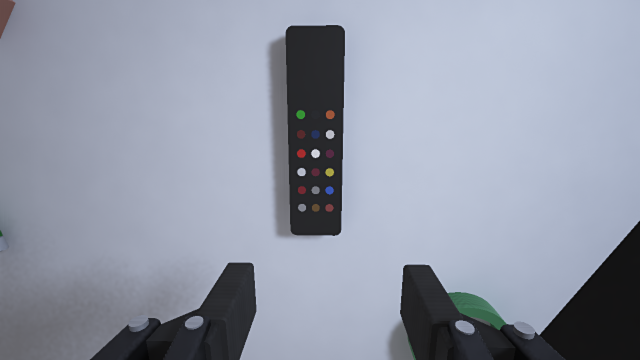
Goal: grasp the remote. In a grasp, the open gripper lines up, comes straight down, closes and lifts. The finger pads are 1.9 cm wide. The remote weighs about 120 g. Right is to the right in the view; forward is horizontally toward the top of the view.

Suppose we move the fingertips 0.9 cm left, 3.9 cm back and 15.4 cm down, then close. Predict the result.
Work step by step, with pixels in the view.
Open fingertips: [288, 226] and [349, 226]
Their height above the table: 1.2 cm
Way in: clear.
The fingers overlap it by 0.7 cm from their tips.
Width at the pads: 4.4 cm
Once gripped, the pads press on it head-on.
Weight: about 120 g
Center of mass: [316, 138], 8.0 cm horizontally from the middle of where it's gripped
The pads can hold that.
Answer: It's held firmly, and lifts cleanly.

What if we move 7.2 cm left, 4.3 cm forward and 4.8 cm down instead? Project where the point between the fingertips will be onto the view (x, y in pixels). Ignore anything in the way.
[188, 157]

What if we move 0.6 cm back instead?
[327, 303]
